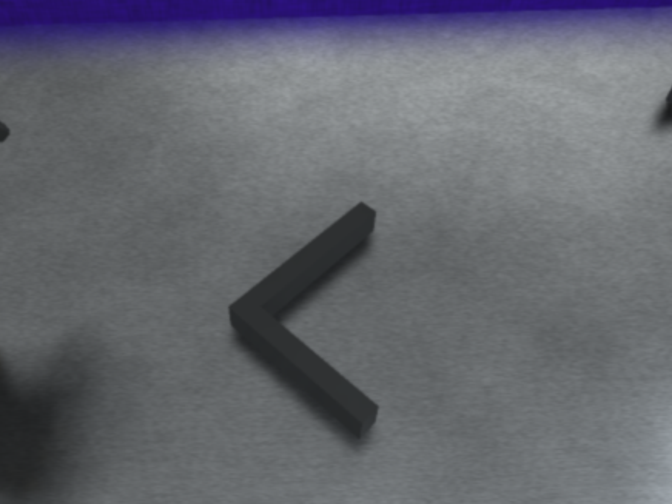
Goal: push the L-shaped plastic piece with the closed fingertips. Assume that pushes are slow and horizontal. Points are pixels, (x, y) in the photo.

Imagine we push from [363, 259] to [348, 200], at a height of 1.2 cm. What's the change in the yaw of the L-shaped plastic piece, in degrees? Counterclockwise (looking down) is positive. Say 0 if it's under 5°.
16
